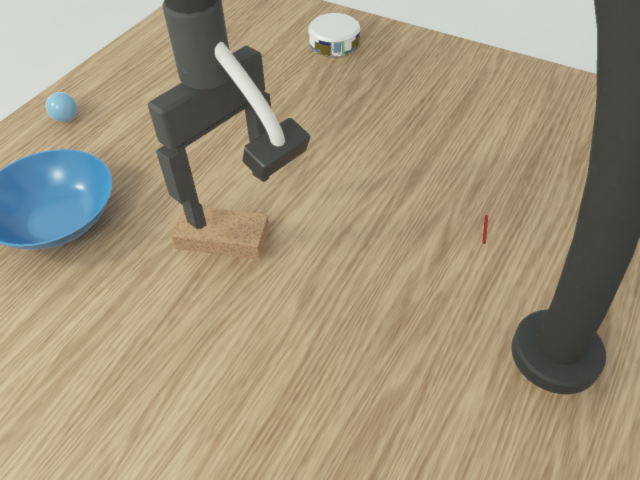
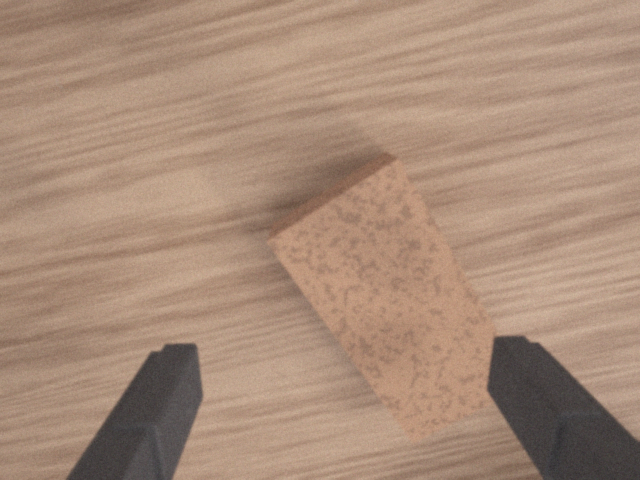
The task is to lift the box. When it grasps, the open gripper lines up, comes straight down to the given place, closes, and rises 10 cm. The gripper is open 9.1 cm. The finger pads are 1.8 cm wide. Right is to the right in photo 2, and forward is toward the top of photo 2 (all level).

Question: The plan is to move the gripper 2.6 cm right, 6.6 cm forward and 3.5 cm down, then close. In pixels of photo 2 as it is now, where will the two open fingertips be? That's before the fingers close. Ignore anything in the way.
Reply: (285, 147) and (542, 144)

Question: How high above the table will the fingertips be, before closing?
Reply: 1.2 cm

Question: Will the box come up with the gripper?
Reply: No

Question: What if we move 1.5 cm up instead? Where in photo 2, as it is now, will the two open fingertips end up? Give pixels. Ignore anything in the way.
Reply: (187, 404) and (511, 395)
